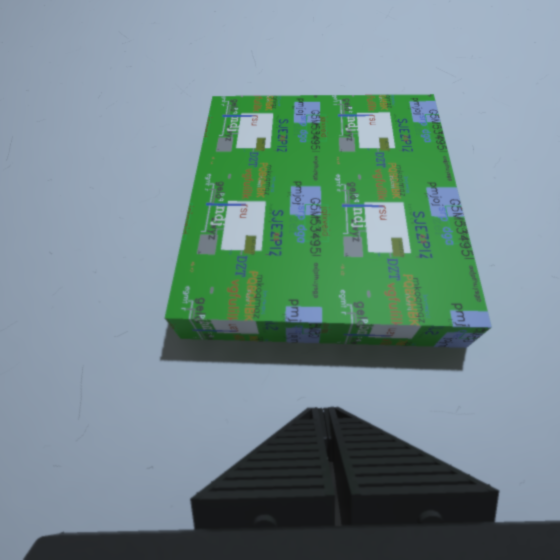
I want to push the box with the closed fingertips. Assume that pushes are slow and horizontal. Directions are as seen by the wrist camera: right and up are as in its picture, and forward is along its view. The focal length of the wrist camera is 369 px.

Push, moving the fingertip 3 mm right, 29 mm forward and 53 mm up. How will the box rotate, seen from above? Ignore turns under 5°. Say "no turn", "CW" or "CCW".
no turn
